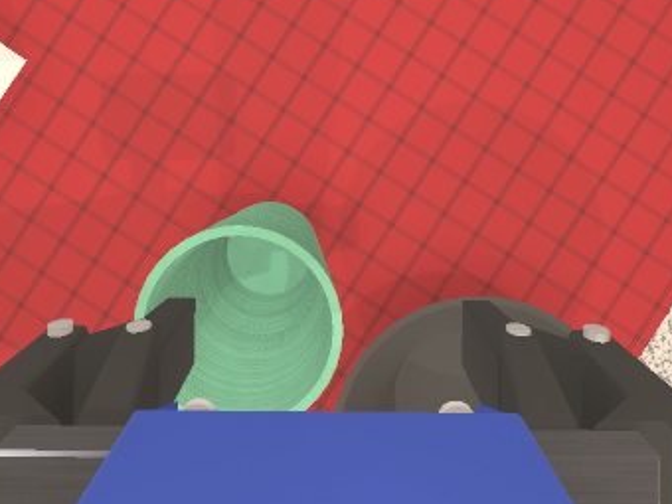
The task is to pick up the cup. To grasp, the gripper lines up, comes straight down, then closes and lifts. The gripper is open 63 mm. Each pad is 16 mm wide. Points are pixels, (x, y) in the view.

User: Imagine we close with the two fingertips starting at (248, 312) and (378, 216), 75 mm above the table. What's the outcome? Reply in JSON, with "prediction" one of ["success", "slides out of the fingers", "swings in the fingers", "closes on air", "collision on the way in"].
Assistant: {"prediction": "success"}
